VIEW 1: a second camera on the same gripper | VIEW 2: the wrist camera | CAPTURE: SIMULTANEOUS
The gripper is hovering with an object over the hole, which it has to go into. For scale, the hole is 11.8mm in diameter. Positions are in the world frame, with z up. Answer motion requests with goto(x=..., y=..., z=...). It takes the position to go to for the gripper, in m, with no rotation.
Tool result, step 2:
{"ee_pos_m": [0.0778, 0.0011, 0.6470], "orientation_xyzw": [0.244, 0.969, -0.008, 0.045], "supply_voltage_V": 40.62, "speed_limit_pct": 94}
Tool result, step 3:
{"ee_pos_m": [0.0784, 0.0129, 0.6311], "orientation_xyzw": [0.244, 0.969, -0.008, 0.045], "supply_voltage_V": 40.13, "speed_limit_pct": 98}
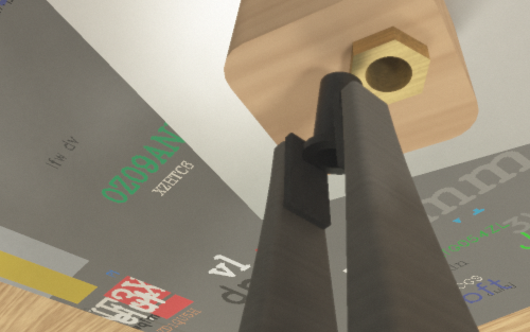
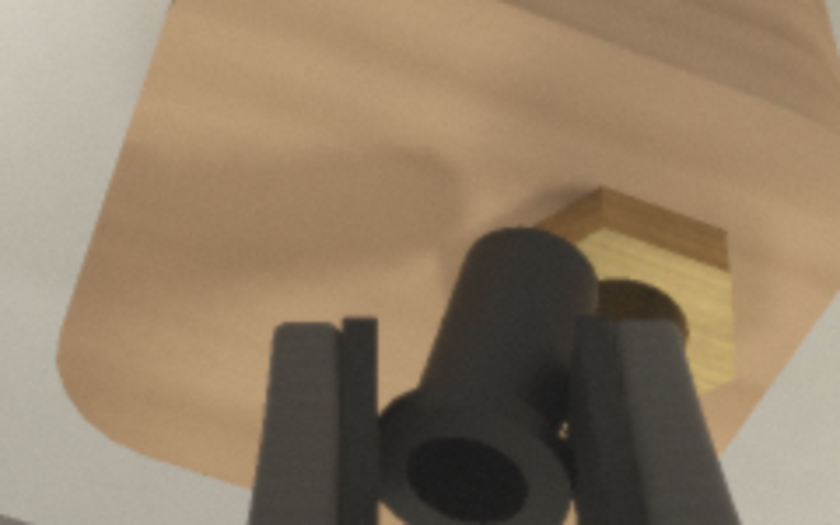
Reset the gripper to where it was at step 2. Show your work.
Now at [0.0784, 0.0129, 0.6311]
Move by [-0.0006, -0.0118, 0.0159]
x: 0.0784 - 0.0006 = 0.0778
y: 0.0129 - 0.0118 = 0.0011
z: 0.6311 + 0.0159 = 0.6470
So: goto(x=0.0778, y=0.0011, z=0.6470)
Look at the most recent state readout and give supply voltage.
40.13 V
